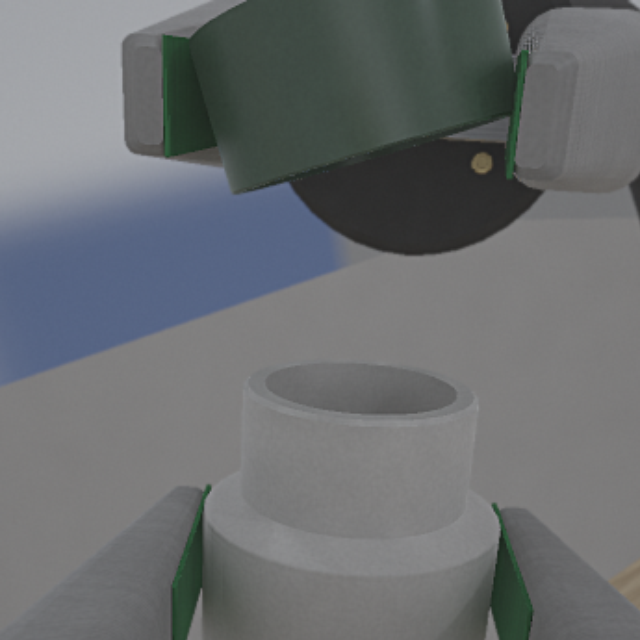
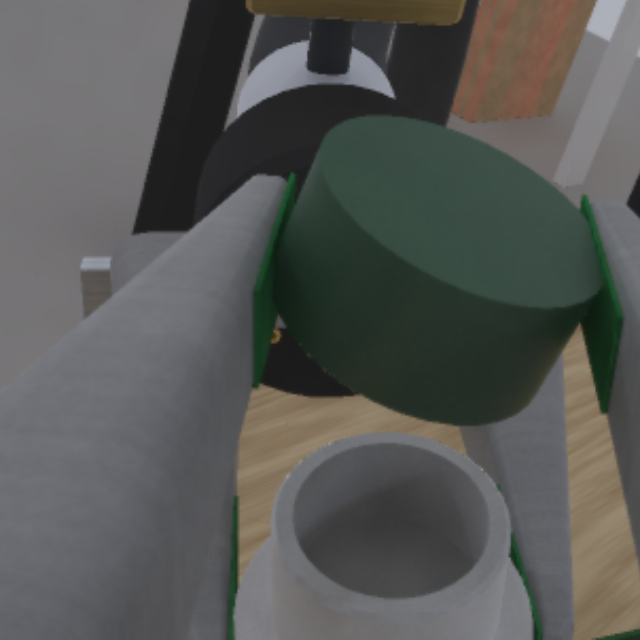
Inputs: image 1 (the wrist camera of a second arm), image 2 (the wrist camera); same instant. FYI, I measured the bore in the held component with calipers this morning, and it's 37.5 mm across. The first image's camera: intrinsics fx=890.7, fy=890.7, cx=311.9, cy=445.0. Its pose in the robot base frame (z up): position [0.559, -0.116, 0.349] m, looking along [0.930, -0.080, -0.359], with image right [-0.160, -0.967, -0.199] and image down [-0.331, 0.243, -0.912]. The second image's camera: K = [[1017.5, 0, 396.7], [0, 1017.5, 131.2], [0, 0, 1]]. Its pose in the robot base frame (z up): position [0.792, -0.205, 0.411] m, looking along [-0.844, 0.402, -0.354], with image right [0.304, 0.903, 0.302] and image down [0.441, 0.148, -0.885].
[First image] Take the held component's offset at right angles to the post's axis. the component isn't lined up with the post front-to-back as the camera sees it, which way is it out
forward, toward the camera
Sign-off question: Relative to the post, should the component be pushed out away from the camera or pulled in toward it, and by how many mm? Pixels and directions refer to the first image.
Out away from the camera, 4 mm
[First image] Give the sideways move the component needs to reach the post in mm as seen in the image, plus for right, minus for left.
+1 mm
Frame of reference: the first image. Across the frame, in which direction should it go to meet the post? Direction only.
right
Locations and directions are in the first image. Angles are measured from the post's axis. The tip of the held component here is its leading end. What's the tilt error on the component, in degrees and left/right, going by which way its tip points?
19° right
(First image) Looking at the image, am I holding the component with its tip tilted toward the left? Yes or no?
No
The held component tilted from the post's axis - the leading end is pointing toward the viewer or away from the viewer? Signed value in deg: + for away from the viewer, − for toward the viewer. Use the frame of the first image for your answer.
-2
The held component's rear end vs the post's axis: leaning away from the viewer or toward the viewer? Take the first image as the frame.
away
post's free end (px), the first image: (360, 386)
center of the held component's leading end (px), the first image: (374, 155)
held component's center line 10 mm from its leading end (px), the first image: (355, 79)
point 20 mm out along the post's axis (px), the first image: (370, 254)
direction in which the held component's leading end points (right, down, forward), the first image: [0.26, 0.93, 0.26]
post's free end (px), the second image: (391, 514)
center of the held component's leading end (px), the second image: (408, 314)
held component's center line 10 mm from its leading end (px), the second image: (436, 259)
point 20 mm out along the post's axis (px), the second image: (399, 411)
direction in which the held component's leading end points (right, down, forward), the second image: [-0.38, 0.82, 0.42]
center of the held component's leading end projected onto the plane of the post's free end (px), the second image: (393, 494)
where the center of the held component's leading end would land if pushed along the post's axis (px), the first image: (356, 392)
